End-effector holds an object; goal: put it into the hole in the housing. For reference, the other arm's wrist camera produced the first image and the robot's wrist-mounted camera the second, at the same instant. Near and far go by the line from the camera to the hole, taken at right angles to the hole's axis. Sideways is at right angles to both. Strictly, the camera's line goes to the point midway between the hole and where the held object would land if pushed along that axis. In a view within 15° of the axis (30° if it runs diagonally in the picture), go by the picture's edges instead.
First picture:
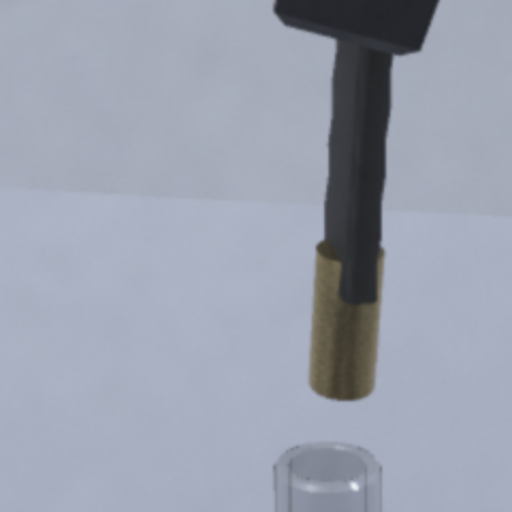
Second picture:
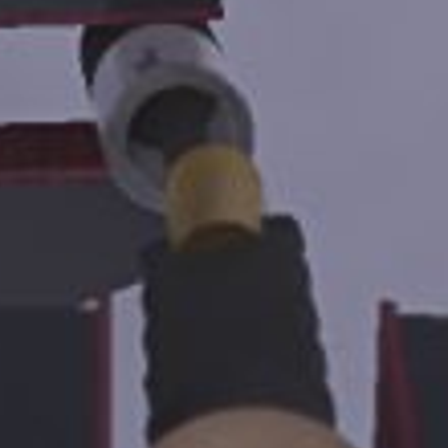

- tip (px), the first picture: (341, 385)
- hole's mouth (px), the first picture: (327, 463)
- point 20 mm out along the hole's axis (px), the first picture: (326, 250)
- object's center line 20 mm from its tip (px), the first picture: (355, 176)
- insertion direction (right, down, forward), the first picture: [0.02, 0.98, 0.20]
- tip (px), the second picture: (215, 191)
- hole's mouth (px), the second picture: (180, 140)
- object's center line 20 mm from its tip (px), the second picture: (229, 319)
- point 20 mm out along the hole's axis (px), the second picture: (215, 235)
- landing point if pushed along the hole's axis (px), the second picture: (203, 160)
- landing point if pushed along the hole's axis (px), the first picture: (341, 456)
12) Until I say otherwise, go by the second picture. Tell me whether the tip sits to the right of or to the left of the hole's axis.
right
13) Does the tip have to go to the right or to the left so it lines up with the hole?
left
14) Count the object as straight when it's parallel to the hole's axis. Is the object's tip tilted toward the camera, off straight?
Yes.
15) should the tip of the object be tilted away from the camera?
yes
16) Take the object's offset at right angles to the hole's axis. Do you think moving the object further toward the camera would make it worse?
No
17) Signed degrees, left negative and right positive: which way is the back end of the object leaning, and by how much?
-5°
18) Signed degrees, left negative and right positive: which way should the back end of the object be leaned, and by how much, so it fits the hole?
+5°
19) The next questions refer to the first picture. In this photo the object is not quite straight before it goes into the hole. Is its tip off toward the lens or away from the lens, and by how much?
Away from the lens, 4°
